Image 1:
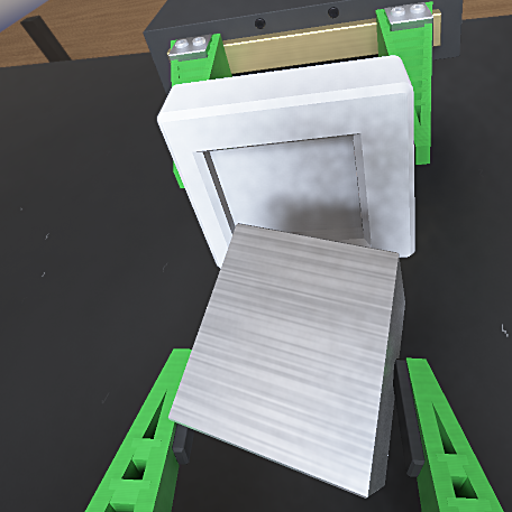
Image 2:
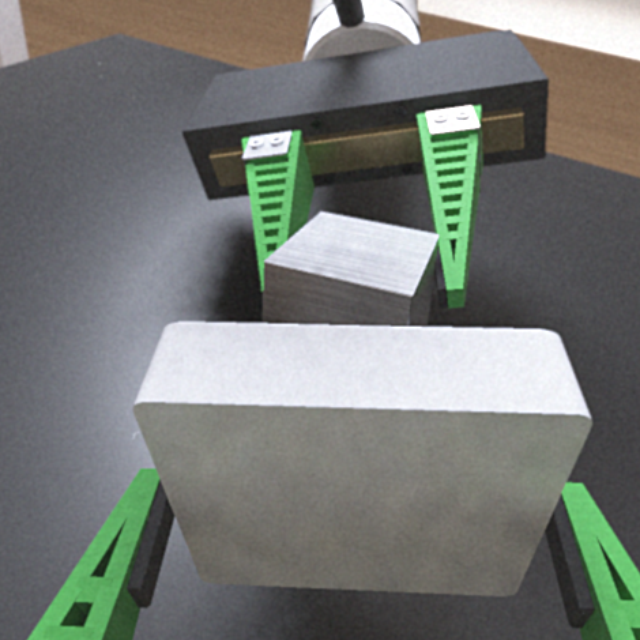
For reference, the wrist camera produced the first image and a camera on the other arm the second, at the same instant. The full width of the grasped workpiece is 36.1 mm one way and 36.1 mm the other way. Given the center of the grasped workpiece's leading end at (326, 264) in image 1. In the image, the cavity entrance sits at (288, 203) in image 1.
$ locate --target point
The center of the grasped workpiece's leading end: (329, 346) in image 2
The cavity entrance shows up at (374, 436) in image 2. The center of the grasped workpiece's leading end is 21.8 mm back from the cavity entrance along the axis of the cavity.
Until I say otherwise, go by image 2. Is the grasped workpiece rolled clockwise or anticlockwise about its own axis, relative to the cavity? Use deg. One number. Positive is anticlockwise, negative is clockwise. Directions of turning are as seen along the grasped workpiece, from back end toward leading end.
2
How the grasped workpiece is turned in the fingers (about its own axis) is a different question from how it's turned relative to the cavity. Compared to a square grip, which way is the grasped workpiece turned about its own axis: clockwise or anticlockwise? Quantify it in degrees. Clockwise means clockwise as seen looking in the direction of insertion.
13 degrees anticlockwise
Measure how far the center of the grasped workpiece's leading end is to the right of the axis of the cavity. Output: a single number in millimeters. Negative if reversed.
-10
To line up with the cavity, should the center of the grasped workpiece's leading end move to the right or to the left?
right
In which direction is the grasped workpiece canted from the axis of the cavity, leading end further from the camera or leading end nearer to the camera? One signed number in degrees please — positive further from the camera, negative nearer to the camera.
-18
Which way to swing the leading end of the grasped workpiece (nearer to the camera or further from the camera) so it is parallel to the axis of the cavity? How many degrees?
18 degrees further
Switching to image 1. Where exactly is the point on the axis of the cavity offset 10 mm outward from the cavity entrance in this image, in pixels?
(287, 230)
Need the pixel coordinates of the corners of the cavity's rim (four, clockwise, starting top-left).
(201, 156), (353, 140), (364, 243), (236, 253)
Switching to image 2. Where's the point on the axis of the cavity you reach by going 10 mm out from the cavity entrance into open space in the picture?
(373, 392)
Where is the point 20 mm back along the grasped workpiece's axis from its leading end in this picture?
(354, 306)
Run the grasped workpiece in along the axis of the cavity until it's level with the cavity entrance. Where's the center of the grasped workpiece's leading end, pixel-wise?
(323, 434)
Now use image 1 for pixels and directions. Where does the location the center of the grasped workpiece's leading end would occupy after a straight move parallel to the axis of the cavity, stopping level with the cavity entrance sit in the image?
(323, 199)
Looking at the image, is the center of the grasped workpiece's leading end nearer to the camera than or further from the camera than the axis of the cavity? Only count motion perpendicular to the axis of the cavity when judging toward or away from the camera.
nearer
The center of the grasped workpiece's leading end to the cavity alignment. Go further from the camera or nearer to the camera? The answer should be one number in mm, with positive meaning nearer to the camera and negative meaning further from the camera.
-2
